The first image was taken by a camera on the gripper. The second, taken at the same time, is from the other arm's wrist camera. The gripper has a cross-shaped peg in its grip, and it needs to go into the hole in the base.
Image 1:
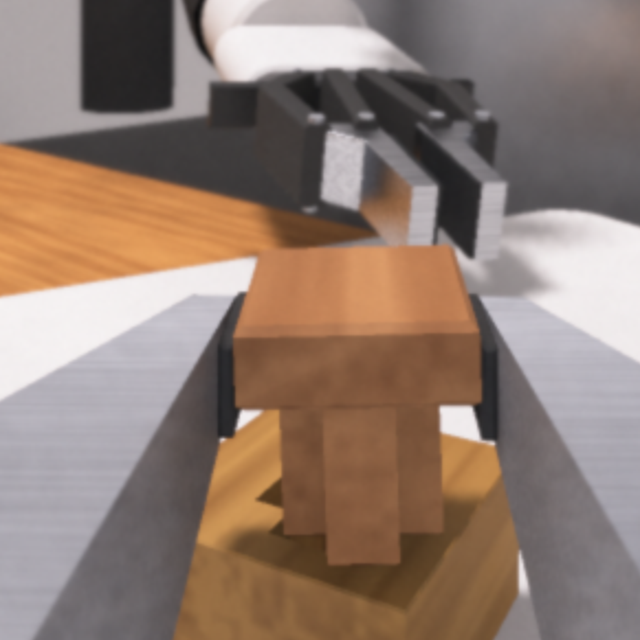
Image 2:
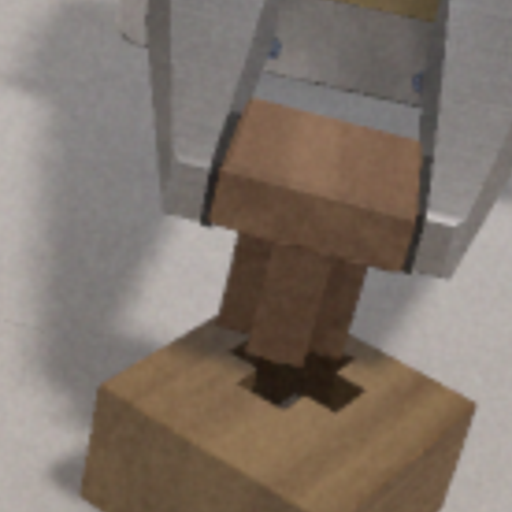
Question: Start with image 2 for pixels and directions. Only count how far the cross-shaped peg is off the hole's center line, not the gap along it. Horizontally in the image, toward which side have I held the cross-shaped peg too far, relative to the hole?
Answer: The left.
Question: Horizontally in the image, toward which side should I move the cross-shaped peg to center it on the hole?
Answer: The right.
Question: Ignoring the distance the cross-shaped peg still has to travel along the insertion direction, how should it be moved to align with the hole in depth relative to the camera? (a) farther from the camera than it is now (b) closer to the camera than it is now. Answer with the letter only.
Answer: b
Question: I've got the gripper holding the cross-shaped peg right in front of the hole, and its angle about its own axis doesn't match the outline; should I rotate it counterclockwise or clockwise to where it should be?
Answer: Rotate it 27° clockwise.
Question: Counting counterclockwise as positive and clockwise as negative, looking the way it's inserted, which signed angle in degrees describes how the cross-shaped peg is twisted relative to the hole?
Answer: 27°
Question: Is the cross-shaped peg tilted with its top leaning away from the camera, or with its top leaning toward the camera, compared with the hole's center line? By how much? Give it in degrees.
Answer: Away, 3°
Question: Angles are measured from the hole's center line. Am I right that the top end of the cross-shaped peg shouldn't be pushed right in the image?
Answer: Yes
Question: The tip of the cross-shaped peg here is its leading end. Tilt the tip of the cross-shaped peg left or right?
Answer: Right
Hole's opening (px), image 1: x=334, y=503
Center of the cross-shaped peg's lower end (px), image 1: x=363, y=516
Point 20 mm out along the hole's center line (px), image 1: x=334, y=358
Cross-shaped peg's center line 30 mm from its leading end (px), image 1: x=356, y=290
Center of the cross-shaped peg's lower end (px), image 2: x=280, y=330
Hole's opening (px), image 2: x=297, y=371
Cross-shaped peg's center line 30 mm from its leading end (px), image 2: x=326, y=158
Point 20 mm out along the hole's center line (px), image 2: x=324, y=260
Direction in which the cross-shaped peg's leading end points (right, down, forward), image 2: [-0.13, 0.86, 0.49]
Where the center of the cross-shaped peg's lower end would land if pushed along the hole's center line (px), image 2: x=278, y=341
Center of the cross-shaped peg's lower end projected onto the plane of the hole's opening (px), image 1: x=363, y=532
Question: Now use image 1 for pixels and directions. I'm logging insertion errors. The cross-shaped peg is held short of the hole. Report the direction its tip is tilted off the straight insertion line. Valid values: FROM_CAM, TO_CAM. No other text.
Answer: FROM_CAM
